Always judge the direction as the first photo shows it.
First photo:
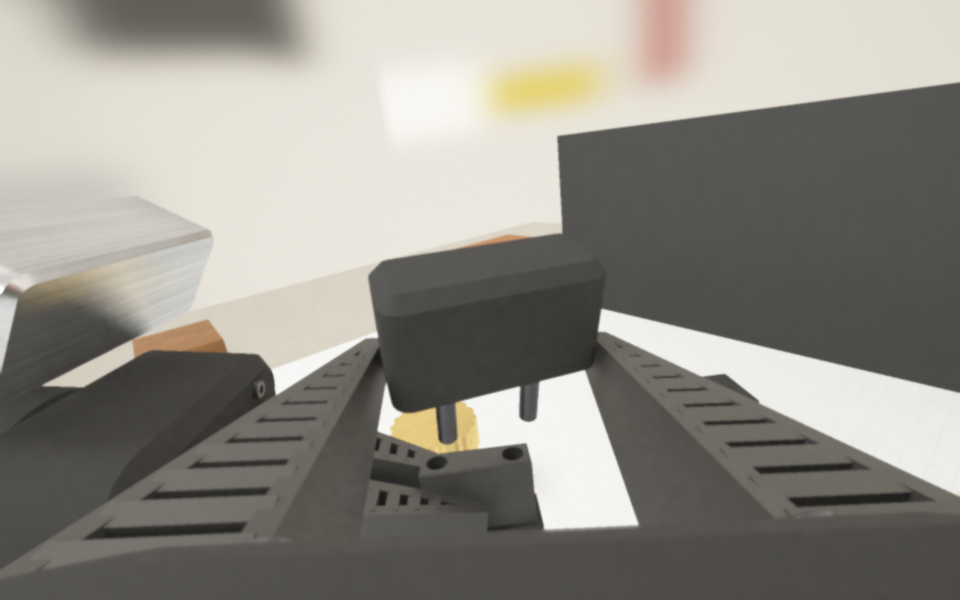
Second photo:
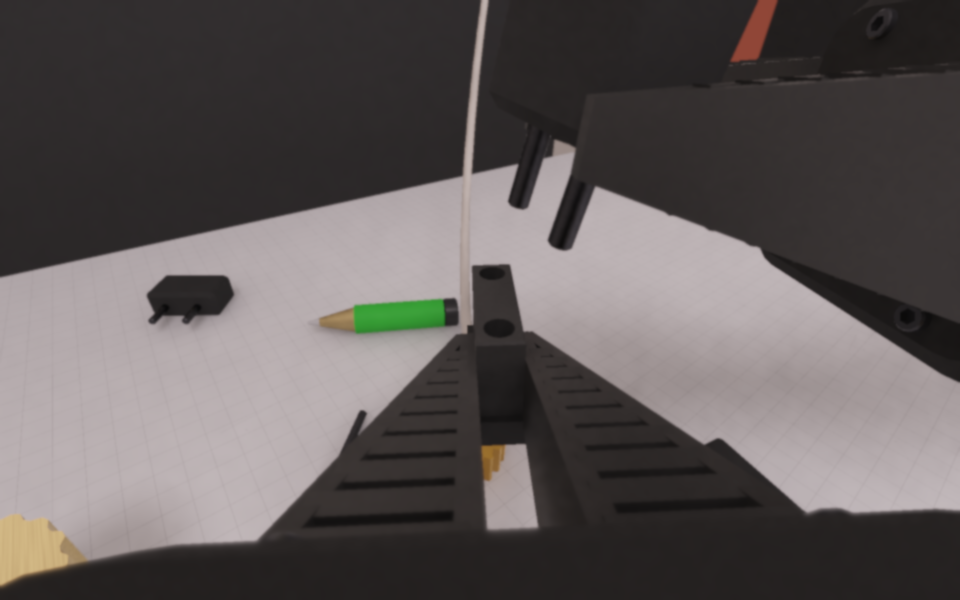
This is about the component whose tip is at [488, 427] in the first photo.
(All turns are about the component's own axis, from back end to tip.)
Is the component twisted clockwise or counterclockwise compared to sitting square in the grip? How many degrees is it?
Counterclockwise, 16 degrees
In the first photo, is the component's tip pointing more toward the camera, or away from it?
Away
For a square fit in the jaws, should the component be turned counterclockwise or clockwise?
Clockwise
